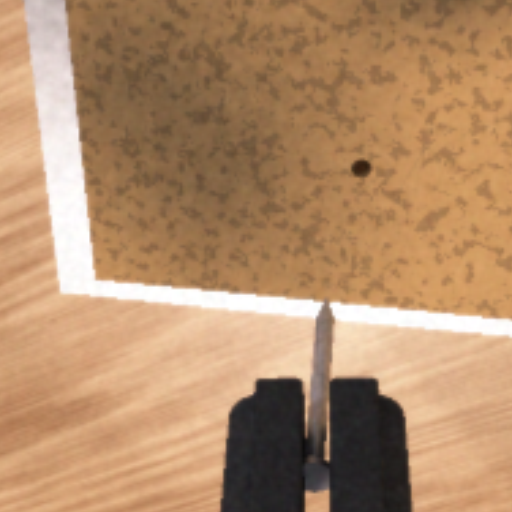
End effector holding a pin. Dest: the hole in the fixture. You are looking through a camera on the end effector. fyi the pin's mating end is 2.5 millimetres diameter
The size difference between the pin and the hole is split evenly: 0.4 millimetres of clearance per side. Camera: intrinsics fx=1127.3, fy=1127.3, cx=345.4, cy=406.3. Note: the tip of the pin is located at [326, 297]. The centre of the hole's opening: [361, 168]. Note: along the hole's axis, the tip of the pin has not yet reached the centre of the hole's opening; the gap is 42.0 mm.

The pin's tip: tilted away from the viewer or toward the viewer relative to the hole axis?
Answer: toward
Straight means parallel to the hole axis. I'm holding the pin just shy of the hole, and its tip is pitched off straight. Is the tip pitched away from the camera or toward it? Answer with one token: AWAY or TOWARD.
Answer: TOWARD
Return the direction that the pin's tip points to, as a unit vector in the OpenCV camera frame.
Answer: [0.04, -0.74, 0.67]
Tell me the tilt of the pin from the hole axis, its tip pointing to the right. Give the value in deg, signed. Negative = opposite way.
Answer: -6
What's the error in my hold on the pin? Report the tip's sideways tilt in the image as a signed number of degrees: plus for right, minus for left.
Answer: -6°
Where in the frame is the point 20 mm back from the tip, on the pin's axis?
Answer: [318, 405]
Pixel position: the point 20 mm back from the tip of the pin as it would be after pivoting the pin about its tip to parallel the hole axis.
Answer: [306, 381]
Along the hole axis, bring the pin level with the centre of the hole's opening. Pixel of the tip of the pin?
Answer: [358, 167]
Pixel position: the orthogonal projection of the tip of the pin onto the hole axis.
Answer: [330, 299]
